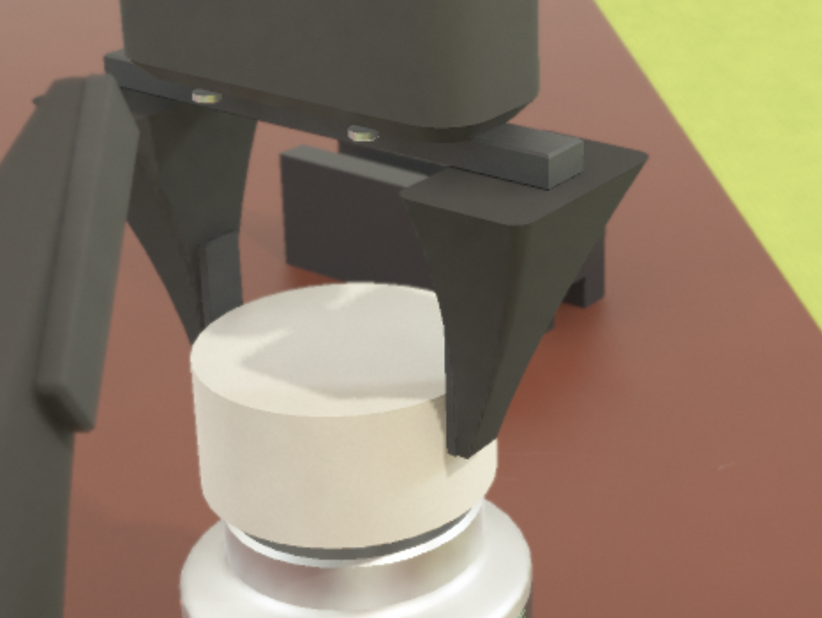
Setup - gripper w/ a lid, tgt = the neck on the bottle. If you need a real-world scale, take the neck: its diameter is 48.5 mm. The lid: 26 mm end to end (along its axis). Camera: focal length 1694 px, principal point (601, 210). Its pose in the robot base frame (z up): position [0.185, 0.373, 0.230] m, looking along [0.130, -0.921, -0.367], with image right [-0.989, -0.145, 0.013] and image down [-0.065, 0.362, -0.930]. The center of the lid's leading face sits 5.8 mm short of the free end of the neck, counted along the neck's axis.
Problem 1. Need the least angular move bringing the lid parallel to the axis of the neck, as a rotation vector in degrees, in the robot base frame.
[0, 0, 0]
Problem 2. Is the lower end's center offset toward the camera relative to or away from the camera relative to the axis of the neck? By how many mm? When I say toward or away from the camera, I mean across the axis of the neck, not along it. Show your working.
Lower end at (350, 468), neck at (354, 490)
Gap along the axis ≈ 5.8 mm
Pushed straight on, it lands at (351, 495)
Its miss has a component of 5.1 px toward the camera
Scale that way ≈ 2.77 px/mm
Offset = 5.1 / 2.77 = 1.8 mm
Answer: toward, 1.8 mm
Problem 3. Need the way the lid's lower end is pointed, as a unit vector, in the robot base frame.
[0.00, 0.00, -1.00]
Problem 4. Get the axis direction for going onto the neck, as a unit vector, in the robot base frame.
[0.00, 0.00, -1.00]
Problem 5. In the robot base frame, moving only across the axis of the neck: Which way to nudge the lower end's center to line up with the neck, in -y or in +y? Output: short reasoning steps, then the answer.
Move right ≈ 0.5 mm, along [-0.95, -0.30, 0.00]
Move away from the camera ≈ 1.8 mm, along [0.30, -0.95, 0.00]
y: 0.5 × -0.3 + 1.8 × -0.95 = -1.9 mm
Answer: -y
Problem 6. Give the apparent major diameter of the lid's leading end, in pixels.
294 px
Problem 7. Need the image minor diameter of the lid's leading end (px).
147 px
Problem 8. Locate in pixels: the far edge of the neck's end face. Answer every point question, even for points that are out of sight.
(351, 430)
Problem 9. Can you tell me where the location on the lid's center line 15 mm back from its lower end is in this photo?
(347, 396)
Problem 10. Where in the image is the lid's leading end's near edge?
(354, 548)
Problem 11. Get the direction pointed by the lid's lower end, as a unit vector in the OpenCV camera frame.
[-0.01, 0.93, 0.37]
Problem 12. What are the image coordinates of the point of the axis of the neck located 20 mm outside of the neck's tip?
(349, 395)
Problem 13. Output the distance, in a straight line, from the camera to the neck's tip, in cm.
32.6 cm
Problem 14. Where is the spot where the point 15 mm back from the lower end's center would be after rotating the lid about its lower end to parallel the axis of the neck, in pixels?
(347, 396)
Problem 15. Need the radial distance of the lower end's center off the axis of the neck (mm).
1.9 mm
